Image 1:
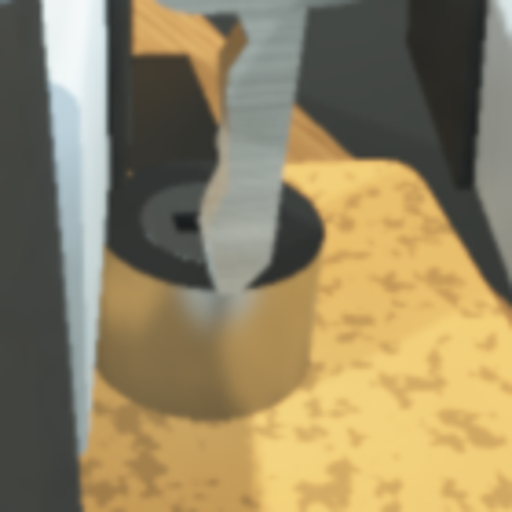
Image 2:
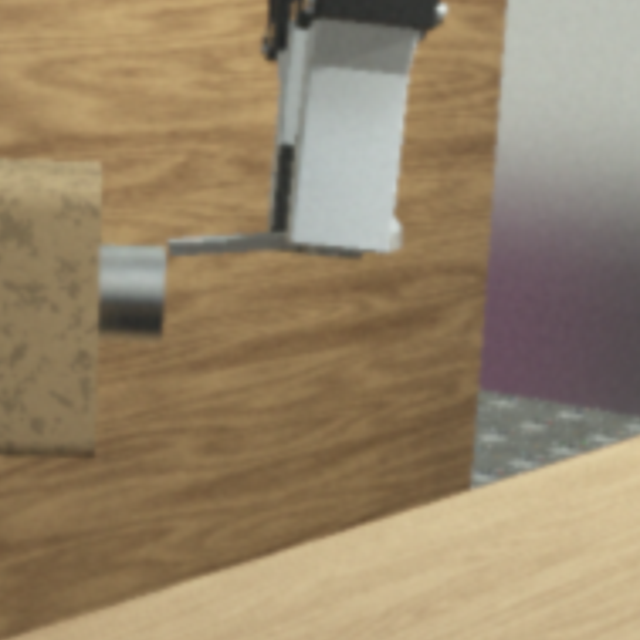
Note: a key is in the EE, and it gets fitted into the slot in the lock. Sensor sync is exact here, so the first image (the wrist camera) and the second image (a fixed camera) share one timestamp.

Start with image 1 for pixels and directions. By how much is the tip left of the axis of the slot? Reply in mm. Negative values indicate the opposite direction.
-2

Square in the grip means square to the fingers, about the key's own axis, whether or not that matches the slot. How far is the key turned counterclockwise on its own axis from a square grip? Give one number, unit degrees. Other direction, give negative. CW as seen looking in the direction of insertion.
14

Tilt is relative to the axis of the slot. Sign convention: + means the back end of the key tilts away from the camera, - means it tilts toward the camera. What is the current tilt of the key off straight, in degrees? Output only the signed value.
-6

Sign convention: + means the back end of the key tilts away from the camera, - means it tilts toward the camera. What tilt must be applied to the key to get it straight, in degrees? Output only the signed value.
+6

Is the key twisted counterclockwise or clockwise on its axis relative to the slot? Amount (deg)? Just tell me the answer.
4 deg counterclockwise

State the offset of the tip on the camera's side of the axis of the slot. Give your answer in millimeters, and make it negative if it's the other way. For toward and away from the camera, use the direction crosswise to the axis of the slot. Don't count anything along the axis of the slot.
10
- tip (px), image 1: (225, 282)
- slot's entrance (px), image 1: (209, 221)
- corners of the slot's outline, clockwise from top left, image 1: (170, 213), (241, 209), (249, 229), (177, 233)
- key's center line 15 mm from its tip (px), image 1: (243, 136)
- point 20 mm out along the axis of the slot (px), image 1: (227, 20)
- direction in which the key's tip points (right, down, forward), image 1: [-0.07, 0.86, 0.51]
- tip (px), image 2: (168, 247)
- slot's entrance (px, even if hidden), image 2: (162, 295)
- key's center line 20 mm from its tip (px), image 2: (262, 241)
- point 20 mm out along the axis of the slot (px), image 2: (257, 298)
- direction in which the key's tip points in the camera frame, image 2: [-1.00, 0.07, -0.03]
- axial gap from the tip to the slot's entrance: 1 mm
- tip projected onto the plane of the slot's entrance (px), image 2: (164, 247)
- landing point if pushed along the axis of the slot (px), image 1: (224, 290)
